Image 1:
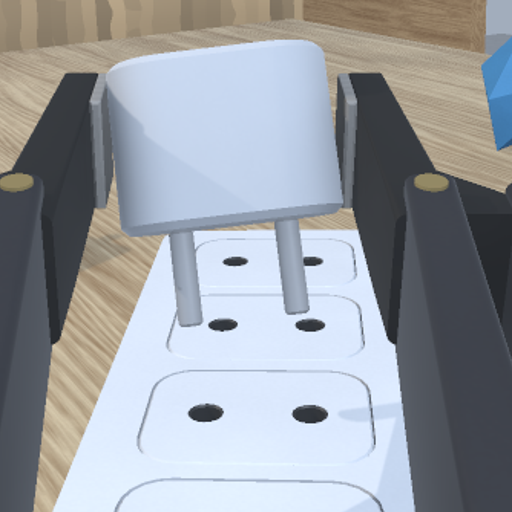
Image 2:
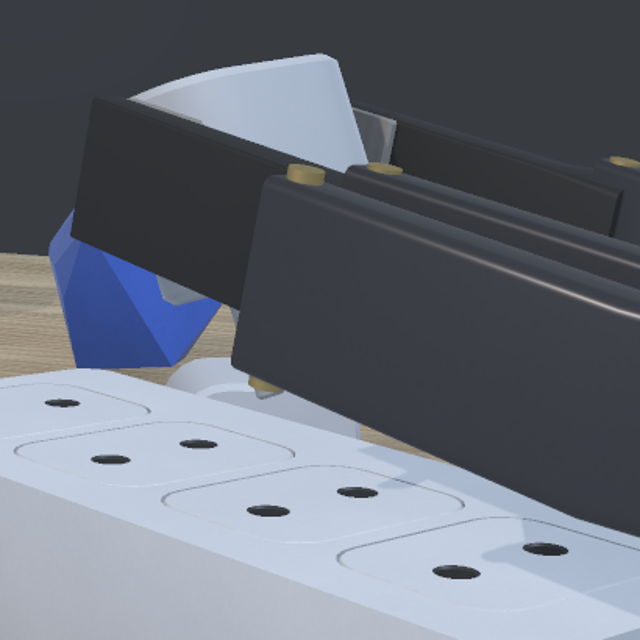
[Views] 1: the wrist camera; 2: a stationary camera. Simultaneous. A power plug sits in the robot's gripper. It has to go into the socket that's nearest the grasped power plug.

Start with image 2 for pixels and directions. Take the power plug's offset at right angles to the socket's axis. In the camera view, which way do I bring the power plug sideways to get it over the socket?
To the right
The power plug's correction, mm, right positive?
0.8 mm
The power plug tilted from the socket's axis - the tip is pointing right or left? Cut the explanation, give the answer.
right
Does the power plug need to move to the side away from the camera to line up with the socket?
Yes
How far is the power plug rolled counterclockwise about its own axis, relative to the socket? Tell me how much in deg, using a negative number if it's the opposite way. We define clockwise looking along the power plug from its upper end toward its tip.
5
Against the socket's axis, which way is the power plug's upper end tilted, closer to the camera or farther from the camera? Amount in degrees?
farther, 10°
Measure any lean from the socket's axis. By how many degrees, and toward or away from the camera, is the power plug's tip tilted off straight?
10 degrees, toward the camera.
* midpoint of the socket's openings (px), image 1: [257, 413]
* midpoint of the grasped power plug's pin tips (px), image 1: [244, 319]
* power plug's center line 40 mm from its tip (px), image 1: [218, 99]
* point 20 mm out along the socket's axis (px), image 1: [254, 311]
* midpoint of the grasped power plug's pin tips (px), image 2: [313, 382]
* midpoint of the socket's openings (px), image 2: [313, 501]
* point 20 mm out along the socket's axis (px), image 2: [319, 372]
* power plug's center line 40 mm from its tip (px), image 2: [237, 129]
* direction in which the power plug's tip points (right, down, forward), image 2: [0.29, 0.96, -0.05]
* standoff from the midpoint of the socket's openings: 18.8 mm
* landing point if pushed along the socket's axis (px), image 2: [308, 504]
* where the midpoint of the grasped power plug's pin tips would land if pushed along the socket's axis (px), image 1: [247, 415]
